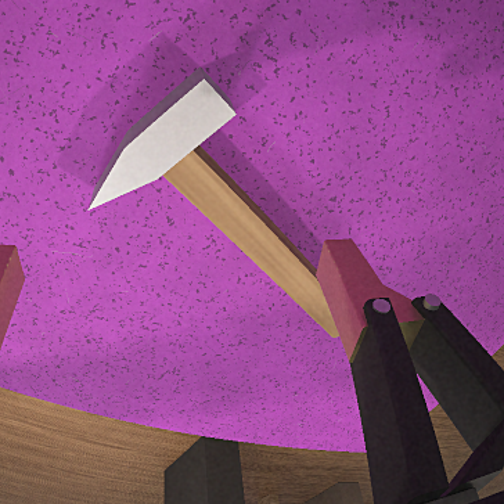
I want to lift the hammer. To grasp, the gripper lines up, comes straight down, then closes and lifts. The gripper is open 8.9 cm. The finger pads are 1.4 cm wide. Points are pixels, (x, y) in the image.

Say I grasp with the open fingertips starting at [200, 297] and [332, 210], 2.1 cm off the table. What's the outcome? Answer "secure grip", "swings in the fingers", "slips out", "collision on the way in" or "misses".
misses
